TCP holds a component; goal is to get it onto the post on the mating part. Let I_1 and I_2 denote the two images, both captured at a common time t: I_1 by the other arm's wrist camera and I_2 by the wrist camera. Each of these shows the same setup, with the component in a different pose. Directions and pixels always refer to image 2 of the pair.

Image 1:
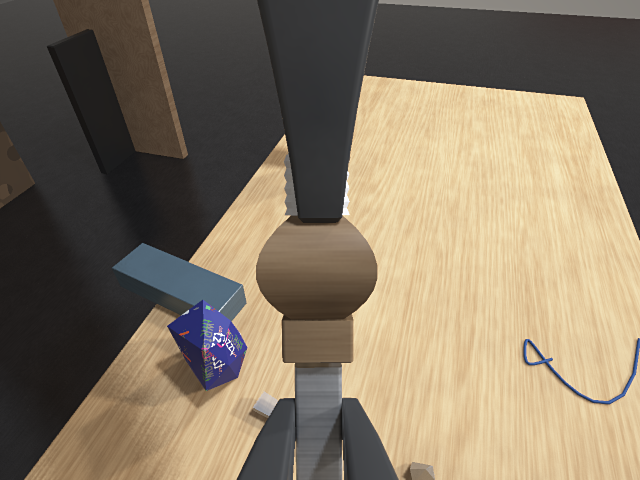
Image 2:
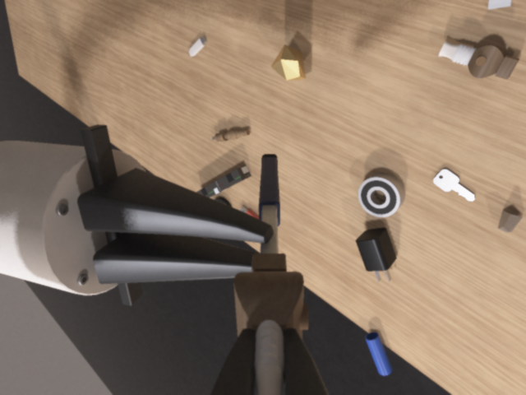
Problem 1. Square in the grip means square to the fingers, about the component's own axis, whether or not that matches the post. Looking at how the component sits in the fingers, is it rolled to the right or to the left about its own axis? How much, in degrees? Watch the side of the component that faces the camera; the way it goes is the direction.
0°
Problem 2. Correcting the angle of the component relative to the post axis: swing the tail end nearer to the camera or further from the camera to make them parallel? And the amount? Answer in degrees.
0°
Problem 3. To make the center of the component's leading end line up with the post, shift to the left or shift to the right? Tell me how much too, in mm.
0 mm
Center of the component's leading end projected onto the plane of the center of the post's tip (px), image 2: [269, 267]
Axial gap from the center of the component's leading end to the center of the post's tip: 2 mm

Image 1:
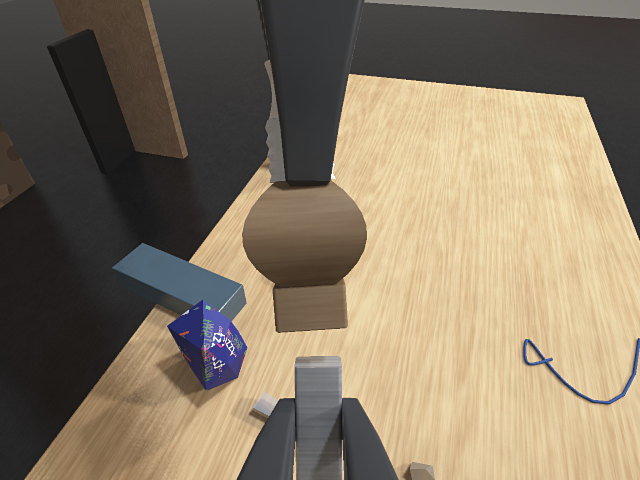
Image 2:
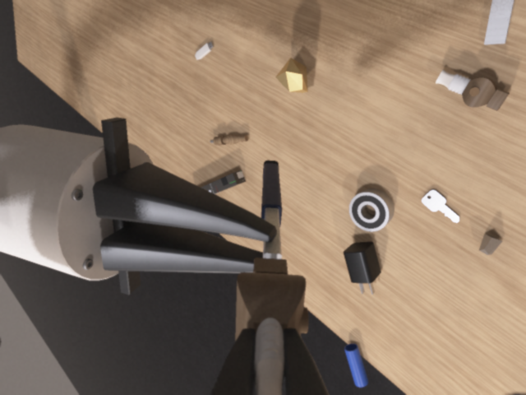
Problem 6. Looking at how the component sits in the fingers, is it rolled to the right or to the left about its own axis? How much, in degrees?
4° right
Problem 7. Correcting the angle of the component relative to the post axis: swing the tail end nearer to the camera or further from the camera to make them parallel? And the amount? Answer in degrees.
3° further
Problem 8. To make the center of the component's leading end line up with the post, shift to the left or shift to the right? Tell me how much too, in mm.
1 mm right
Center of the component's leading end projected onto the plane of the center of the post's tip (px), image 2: [269, 262]
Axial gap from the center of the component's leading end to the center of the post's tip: 9 mm
